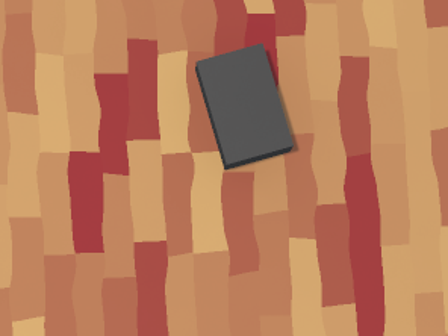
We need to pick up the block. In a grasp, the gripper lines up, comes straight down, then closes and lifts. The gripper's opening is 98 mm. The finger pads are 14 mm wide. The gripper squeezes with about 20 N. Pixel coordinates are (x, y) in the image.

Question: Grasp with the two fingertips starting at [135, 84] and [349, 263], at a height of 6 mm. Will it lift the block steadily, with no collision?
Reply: No
